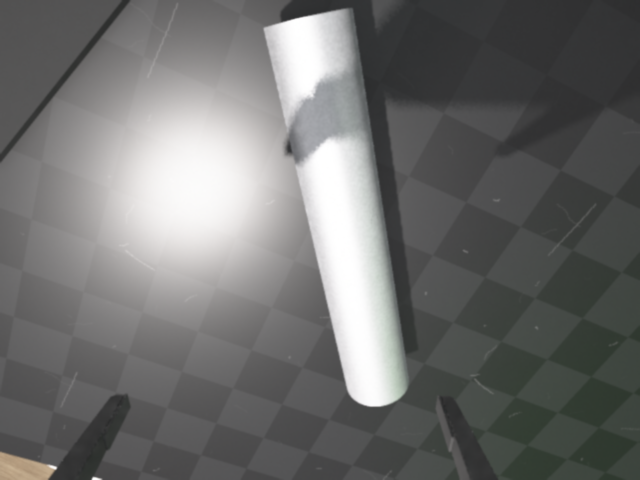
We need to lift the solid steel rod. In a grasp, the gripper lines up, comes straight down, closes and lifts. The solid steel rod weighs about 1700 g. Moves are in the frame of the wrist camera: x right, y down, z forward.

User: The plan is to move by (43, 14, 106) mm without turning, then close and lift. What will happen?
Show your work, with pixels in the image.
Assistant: Open fingertips: (296, 354) and (464, 355)
Their height above the table: 35 mm
Way in: clear.
The fingers overlap it by 2 mm from their tips.
They meet a corner or a slope.
That's too steep for friction to hold.
Answer: It slips out as the fingers close.

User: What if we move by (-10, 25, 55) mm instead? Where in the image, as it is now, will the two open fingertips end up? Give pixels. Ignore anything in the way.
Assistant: (164, 410) and (378, 411)

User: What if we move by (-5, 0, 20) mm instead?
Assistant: (141, 378) and (406, 379)

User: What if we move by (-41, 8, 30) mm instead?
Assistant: (53, 390) and (302, 391)

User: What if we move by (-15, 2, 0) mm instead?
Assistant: (76, 406) and (383, 407)
